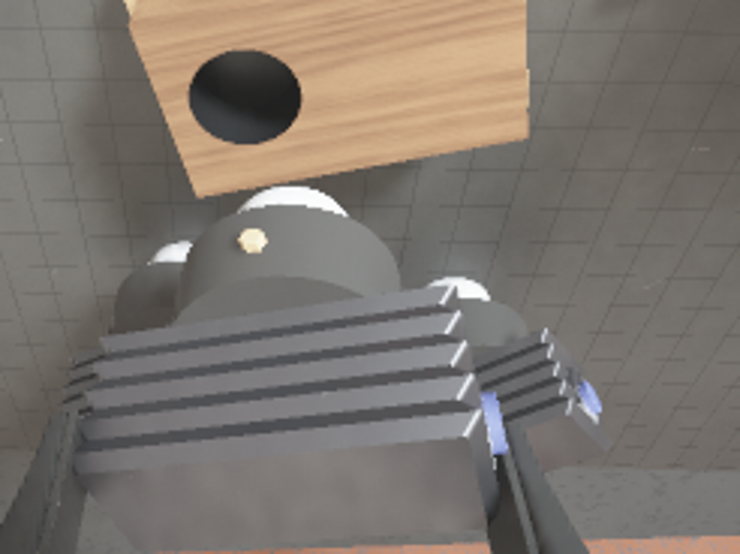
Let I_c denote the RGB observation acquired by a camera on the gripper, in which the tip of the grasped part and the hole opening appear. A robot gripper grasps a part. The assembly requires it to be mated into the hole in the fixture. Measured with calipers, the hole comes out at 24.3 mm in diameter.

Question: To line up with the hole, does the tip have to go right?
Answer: No

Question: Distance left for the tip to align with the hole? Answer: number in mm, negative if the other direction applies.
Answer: 10

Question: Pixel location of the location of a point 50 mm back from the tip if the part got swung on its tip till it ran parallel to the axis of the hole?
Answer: (298, 467)

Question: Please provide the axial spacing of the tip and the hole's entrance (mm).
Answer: 25 mm

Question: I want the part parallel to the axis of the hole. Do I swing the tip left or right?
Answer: Left

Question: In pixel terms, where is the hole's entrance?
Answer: (244, 99)

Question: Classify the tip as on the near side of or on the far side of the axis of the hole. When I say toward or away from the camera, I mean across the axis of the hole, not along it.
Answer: Far side

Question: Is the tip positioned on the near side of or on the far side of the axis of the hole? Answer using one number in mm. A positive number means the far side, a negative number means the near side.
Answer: 15

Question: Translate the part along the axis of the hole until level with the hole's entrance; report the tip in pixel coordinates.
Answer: (289, 154)

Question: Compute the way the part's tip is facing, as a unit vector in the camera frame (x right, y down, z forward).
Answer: [0.09, -0.62, 0.78]

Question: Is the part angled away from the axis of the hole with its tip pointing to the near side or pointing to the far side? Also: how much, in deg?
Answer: Far side, 2 degrees

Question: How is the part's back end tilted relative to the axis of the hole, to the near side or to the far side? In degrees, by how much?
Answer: Near side, 2 degrees

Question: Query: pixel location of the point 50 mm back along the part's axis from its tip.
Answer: (282, 460)

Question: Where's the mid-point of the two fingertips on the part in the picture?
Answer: (282, 440)

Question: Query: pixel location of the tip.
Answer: (291, 231)

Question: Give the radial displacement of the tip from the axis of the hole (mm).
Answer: 18 mm
